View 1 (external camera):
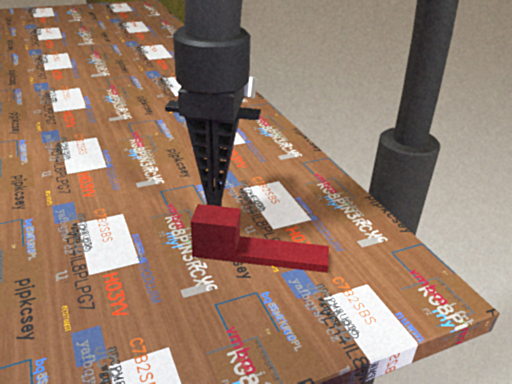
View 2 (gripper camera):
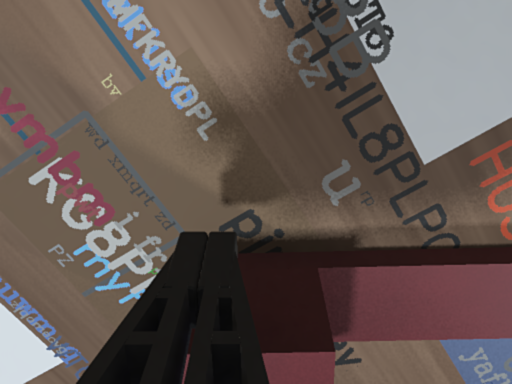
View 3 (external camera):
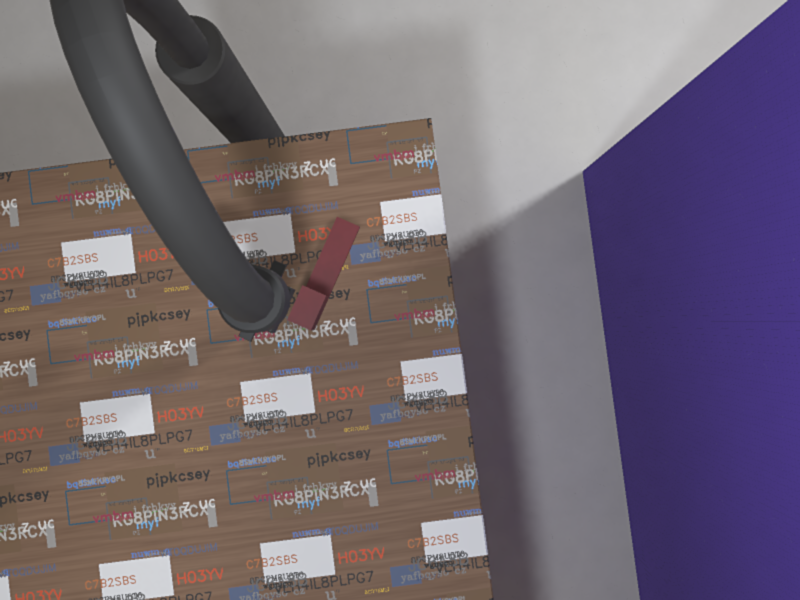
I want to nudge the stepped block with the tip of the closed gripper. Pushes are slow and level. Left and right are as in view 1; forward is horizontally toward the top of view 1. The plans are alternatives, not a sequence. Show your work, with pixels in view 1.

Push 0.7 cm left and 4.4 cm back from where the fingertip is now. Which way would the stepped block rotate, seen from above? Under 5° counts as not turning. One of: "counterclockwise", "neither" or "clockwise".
Center of mass: [236, 239]
Path: [214, 207] to [205, 232]
Looking along the push, its line passes 3.2 cm right of the center of mass.
Pushing on the right turns it counterclockwise.
Answer: counterclockwise

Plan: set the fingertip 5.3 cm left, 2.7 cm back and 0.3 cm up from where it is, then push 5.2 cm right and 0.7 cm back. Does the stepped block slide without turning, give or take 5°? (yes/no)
Center of mass: [236, 239]
Path: [163, 219] to [211, 224]
Looking along the push, its line passes 0.3 cm left of the center of mass.
That leaves almost no lever to turn it.
Answer: yes
